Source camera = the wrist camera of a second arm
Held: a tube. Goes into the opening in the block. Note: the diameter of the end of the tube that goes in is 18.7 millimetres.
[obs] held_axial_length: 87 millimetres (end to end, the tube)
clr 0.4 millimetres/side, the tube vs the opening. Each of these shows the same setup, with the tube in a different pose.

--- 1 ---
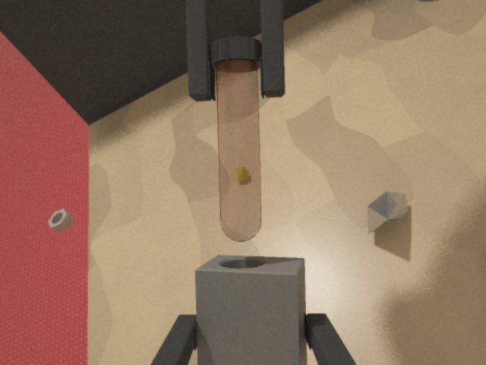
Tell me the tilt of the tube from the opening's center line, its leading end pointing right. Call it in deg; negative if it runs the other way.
0
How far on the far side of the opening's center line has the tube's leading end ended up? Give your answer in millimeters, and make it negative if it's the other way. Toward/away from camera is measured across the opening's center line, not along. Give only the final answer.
0.0
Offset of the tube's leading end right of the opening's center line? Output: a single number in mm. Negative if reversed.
0.0
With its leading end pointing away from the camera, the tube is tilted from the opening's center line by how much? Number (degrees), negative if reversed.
0
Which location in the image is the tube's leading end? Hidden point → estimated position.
(241, 241)
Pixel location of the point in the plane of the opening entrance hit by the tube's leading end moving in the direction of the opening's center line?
(241, 262)
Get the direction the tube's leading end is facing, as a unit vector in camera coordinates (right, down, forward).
[0.03, 1.00, 0.02]
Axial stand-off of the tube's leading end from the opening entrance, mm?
9.6 mm

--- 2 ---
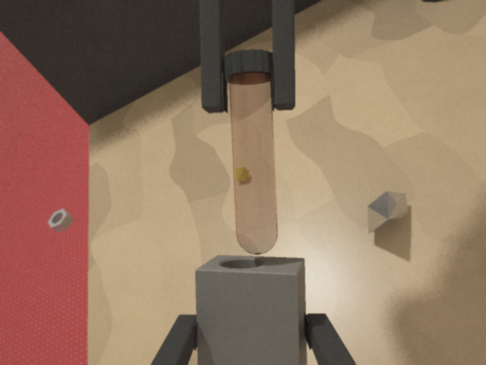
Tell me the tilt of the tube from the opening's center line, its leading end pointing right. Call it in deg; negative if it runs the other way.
1
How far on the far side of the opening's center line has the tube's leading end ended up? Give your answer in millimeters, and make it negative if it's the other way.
-0.6
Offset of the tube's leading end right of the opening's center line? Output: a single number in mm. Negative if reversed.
7.2
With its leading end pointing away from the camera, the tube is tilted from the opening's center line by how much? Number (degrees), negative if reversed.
0
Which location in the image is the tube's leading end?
(257, 253)
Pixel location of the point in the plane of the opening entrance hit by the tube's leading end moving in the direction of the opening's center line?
(258, 262)
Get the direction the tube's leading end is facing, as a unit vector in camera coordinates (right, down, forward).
[0.05, 1.00, 0.02]
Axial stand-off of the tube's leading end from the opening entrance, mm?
4.0 mm

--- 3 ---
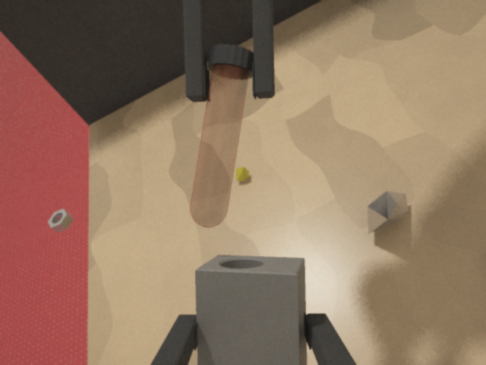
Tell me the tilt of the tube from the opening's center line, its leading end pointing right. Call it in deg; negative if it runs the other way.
-11
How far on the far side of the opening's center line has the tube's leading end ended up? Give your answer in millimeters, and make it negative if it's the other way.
17.3
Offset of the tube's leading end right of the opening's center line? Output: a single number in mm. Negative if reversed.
-16.4
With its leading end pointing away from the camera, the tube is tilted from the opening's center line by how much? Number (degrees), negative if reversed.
-2
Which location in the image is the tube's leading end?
(205, 226)
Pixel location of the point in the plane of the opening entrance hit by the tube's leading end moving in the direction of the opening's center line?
(206, 255)
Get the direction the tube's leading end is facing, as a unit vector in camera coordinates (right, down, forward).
[-0.16, 0.99, -0.03]
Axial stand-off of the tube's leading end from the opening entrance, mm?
14.2 mm

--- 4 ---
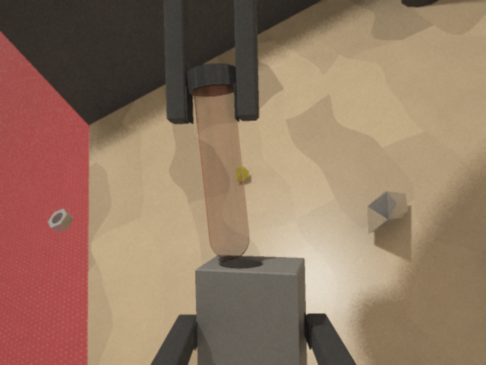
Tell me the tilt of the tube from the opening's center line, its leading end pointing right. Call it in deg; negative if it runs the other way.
5
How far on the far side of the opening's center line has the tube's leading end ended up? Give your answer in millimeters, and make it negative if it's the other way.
5.5
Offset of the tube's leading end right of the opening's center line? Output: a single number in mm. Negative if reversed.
-4.7
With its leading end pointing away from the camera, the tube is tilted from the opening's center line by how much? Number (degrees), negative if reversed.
-1
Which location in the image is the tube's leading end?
(231, 258)
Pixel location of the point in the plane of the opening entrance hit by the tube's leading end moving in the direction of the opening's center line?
(231, 260)
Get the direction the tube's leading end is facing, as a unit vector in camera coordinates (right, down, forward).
[0.10, 0.99, 0.01]
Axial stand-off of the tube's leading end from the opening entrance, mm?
0.6 mm

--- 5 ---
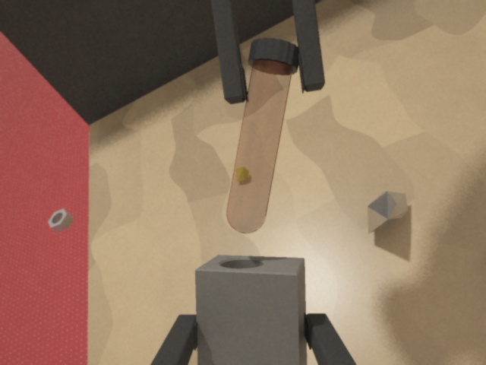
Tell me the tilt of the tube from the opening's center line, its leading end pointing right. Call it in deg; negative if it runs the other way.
-12
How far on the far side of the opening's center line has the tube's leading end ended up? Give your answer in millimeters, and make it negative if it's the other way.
7.0
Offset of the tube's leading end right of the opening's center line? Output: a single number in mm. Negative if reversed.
0.7
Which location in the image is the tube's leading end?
(242, 232)
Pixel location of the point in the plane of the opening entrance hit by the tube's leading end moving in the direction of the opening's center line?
(243, 259)
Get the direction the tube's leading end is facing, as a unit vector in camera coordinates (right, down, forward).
[-0.18, 0.98, 0.02]
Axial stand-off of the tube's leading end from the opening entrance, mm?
12.3 mm

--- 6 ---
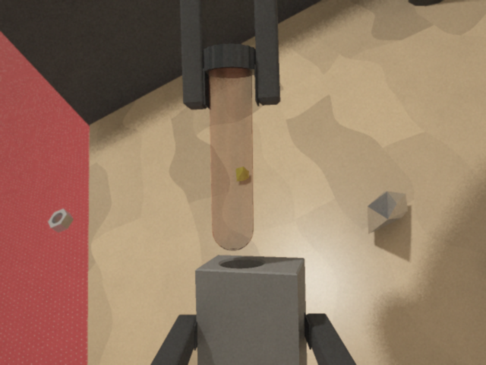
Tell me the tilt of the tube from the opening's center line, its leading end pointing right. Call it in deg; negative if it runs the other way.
-1
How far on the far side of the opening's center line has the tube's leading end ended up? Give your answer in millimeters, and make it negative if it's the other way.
0.3
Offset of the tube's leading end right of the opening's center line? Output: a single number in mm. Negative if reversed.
-3.8
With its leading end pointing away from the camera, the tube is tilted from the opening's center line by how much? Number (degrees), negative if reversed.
3
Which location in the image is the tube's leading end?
(233, 249)
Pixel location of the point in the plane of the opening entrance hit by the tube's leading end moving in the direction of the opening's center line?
(233, 262)
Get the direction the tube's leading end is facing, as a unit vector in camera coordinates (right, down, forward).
[0.01, 1.00, 0.08]
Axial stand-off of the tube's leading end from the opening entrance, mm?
5.8 mm

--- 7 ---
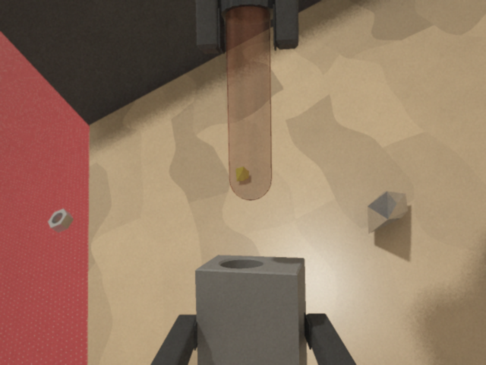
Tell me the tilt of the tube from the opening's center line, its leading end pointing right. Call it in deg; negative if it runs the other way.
0
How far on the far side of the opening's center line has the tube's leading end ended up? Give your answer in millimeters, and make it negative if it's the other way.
-4.6
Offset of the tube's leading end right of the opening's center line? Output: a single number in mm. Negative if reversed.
4.6
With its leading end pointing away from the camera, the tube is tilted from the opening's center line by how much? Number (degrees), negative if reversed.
3
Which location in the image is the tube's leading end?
(250, 200)
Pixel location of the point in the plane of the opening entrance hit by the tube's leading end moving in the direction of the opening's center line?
(252, 264)
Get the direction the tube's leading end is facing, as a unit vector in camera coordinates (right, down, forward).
[0.02, 1.00, 0.07]
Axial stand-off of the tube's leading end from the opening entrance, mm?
28.3 mm

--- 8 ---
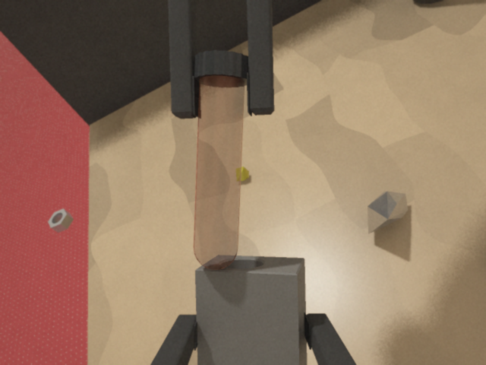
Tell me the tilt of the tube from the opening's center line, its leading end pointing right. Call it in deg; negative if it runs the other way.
-4
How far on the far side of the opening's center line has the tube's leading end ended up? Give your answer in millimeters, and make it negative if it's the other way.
-10.5
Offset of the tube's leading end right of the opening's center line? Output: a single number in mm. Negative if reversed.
-11.7
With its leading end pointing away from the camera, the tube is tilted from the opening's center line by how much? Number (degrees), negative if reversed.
1
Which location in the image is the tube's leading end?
(214, 268)
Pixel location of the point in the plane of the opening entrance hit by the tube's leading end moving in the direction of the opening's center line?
(215, 269)
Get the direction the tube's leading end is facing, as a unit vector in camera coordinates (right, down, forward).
[-0.04, 1.00, 0.03]
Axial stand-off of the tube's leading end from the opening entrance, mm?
0.3 mm
